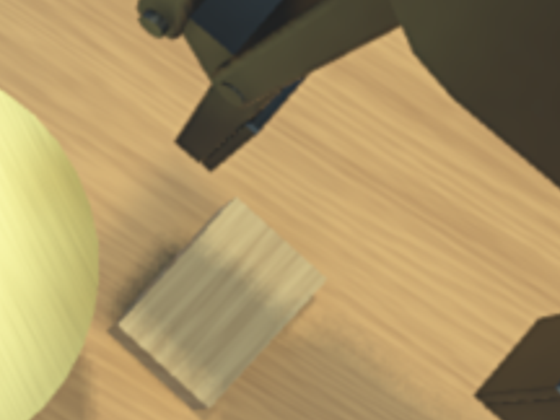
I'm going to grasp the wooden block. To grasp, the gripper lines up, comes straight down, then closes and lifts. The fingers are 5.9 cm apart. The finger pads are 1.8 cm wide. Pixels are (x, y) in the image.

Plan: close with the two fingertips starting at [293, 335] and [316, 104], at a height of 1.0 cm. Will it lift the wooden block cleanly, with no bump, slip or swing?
No.
